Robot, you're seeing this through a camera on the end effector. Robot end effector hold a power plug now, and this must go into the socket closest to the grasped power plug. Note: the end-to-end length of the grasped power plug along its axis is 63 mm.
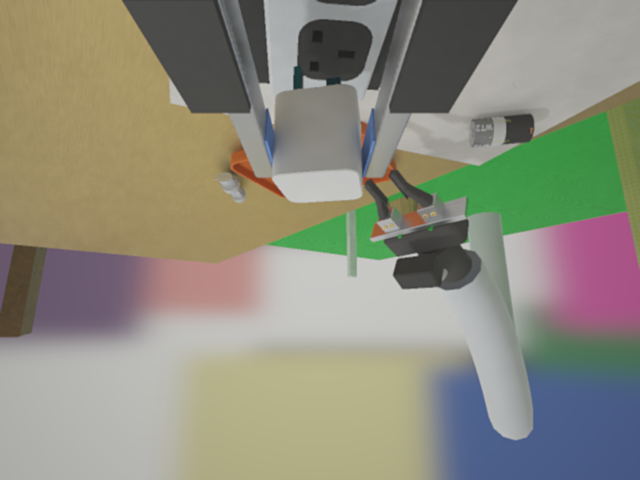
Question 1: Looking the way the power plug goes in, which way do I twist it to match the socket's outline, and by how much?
Clockwise, 15.5°
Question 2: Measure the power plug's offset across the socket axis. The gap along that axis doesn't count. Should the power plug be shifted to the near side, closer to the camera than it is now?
Yes
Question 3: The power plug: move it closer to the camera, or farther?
Closer
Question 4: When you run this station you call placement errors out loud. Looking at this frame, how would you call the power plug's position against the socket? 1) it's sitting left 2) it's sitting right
1
